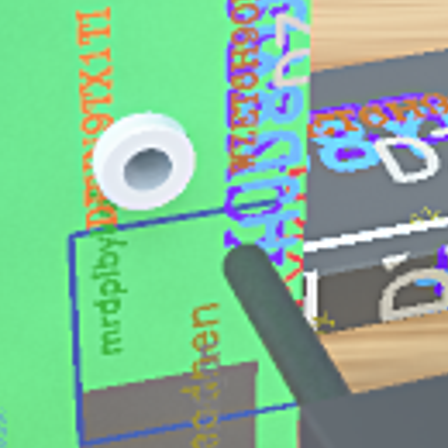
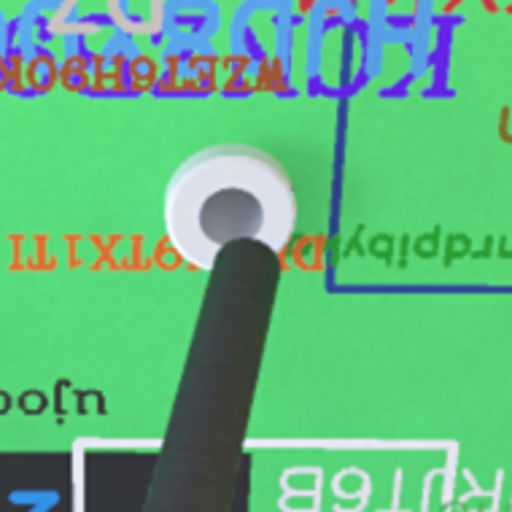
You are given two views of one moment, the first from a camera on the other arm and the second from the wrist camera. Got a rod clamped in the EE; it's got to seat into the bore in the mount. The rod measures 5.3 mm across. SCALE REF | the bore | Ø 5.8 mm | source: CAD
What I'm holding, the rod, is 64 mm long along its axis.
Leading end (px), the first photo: [245, 265]
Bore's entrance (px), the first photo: [147, 170]
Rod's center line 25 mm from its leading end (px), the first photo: [309, 373]
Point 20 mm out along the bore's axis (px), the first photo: [195, 272]
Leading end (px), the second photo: [247, 267]
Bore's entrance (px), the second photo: [231, 217]
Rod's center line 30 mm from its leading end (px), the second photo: [191, 493]
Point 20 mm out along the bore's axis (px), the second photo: [244, 328]
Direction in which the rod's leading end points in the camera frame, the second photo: [0.19, -0.55, 0.82]
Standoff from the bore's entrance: 20.2 mm
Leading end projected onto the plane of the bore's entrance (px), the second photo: [233, 159]
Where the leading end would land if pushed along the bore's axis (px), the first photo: [194, 162]
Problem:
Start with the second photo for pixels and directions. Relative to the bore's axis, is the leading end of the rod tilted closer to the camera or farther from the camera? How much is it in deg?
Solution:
0.0°
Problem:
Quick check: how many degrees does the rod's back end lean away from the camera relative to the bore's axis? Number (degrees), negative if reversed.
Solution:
0.0
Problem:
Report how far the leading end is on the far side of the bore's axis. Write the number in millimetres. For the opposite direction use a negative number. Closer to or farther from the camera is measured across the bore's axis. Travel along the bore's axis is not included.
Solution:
-5.6
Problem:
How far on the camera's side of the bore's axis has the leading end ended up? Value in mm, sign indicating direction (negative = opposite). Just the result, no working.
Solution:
5.6
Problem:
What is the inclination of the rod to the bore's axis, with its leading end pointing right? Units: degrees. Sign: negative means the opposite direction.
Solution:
10.3
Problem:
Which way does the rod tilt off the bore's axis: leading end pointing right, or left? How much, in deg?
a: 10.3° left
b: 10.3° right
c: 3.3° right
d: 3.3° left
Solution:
b
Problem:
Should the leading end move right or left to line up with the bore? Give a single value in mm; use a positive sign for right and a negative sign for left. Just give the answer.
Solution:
-0.8
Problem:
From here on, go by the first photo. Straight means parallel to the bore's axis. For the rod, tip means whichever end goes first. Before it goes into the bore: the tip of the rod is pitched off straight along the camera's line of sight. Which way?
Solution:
Away from the lens
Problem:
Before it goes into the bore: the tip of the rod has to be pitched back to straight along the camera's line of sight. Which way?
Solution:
Toward the lens
